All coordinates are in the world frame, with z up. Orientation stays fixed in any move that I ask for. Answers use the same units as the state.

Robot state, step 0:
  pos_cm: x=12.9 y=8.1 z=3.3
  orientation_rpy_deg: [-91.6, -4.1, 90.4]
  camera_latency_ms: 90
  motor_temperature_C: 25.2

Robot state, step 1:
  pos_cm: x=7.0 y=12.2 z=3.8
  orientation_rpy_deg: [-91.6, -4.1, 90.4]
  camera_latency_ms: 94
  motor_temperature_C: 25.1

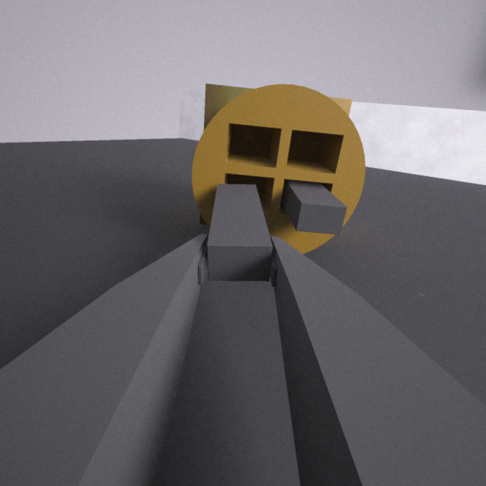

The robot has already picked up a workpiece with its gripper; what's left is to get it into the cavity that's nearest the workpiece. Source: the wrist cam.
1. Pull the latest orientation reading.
[-91.6, -4.1, 90.4]
